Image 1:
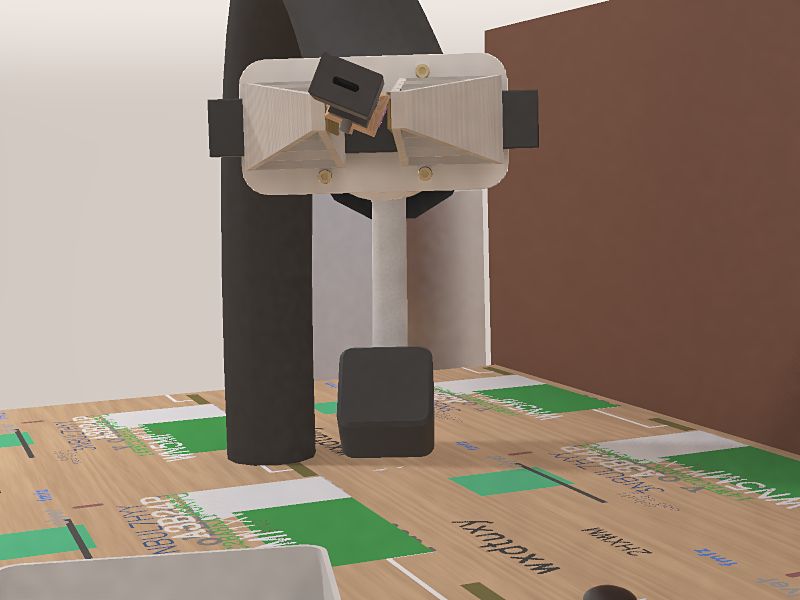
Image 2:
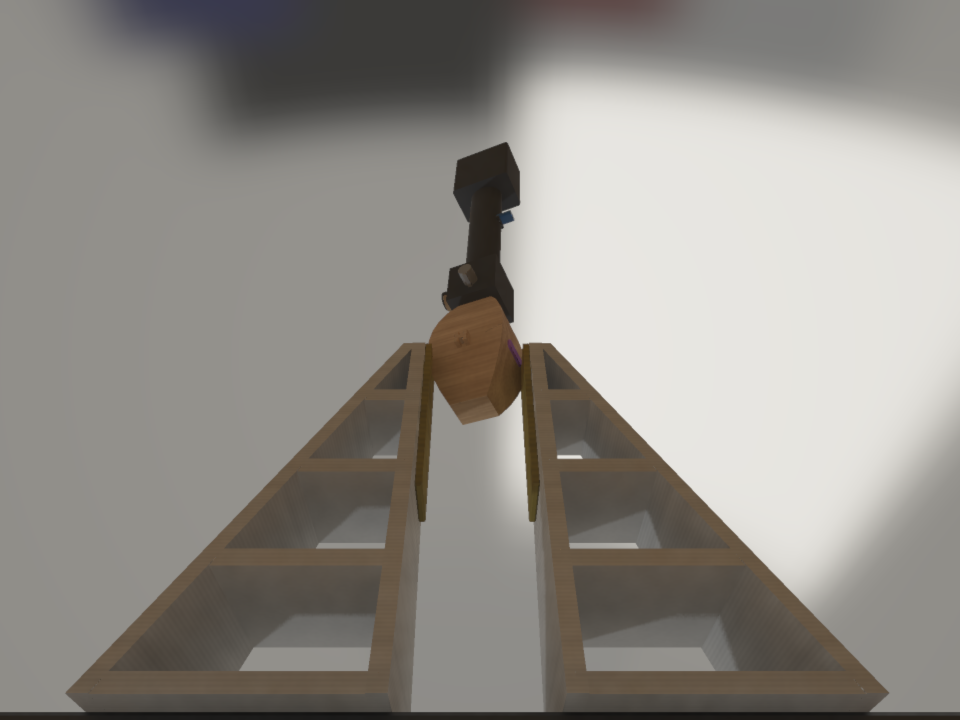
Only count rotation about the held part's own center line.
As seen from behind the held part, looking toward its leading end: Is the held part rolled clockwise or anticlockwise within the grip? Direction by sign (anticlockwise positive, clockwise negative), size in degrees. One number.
23
